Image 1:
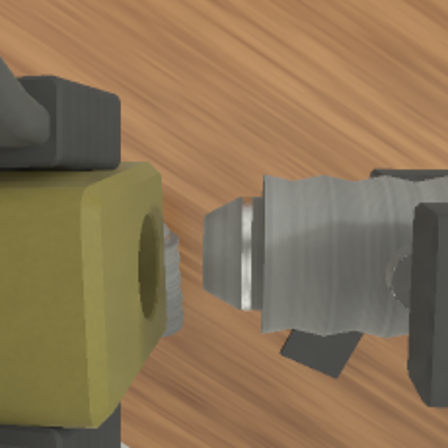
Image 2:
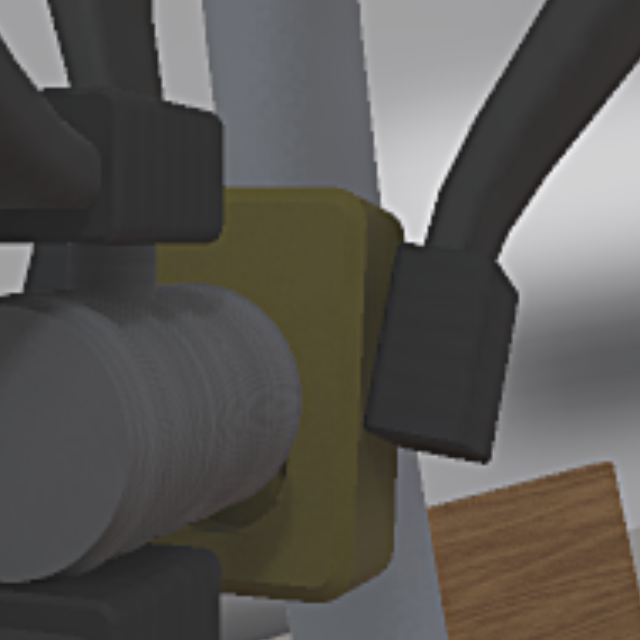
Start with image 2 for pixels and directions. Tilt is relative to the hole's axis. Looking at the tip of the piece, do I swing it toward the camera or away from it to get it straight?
Away
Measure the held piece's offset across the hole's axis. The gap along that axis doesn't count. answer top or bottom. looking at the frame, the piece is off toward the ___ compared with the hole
top
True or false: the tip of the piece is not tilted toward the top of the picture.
False
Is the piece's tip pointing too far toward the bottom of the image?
No
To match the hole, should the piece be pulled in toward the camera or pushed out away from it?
Pushed out
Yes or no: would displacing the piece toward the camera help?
No
